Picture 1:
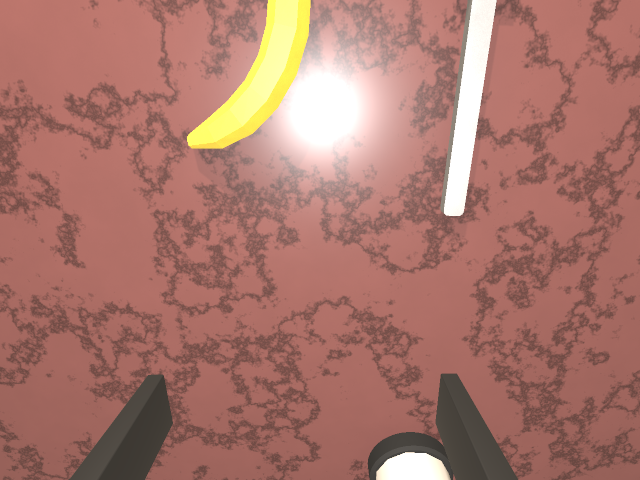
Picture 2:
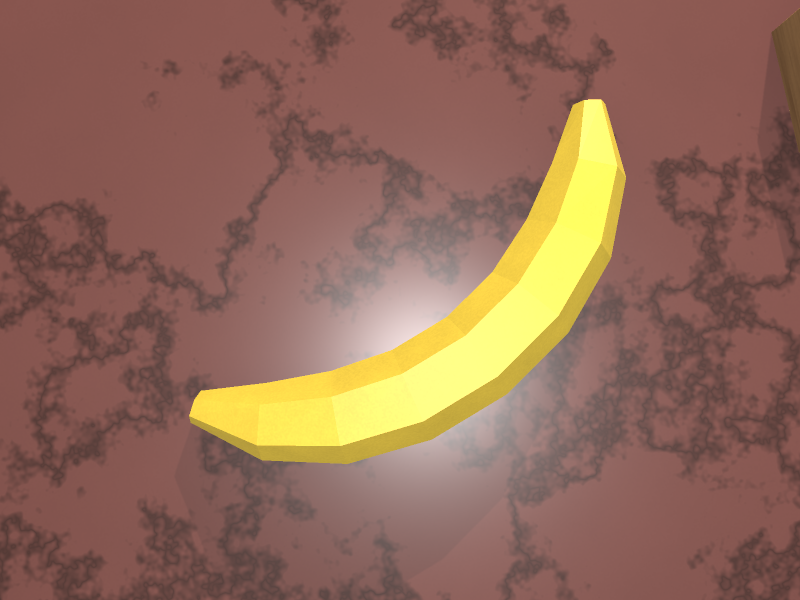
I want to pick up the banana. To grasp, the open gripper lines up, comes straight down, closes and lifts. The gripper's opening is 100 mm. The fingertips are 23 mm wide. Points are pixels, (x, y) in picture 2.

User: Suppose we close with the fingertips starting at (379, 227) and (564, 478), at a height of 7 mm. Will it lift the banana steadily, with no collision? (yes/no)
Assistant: yes
